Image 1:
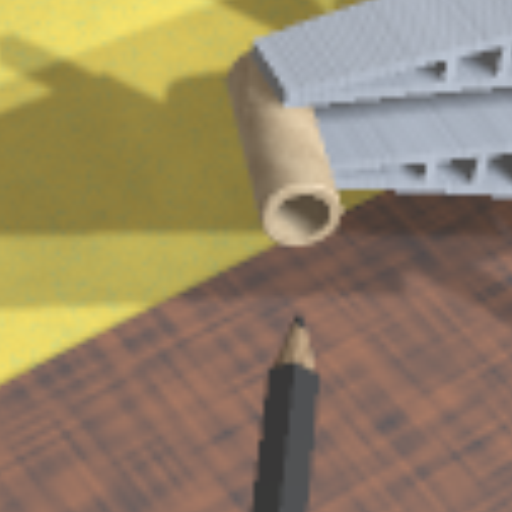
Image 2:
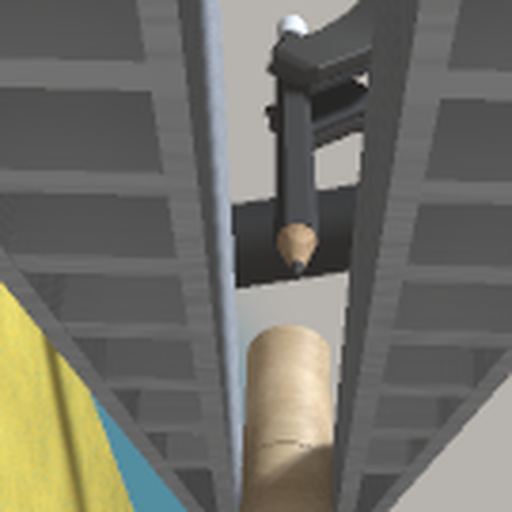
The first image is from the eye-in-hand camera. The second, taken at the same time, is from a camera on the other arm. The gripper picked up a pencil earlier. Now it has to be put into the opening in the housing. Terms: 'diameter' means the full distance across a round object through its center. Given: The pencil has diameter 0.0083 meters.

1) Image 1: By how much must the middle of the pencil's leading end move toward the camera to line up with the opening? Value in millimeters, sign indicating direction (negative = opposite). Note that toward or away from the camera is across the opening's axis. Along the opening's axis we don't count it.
-2.5
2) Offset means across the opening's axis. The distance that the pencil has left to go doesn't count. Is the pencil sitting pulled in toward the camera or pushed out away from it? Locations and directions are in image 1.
Pulled in toward the camera, 2.5 mm.
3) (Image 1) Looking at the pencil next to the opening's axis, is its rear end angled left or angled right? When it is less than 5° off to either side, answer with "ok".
Left
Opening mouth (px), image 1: (301, 216)
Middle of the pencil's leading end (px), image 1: (299, 316)
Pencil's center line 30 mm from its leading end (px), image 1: (282, 475)
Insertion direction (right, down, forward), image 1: [-0.11, -0.80, 0.59]
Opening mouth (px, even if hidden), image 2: (288, 353)
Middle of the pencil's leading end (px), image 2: (297, 275)
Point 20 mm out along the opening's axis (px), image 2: (290, 266)
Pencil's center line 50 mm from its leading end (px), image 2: (294, 162)
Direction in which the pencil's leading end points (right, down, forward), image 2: [0.01, 0.64, -0.77]
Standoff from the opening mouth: 23.1 mm
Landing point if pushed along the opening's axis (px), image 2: (296, 373)
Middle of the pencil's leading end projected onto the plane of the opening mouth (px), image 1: (273, 211)
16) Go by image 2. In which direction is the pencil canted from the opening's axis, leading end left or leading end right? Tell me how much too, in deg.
Right, 1°
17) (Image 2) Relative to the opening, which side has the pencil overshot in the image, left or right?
Right
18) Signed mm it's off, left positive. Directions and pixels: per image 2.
-1.2 mm
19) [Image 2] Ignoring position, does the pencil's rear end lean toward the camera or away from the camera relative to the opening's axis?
Away
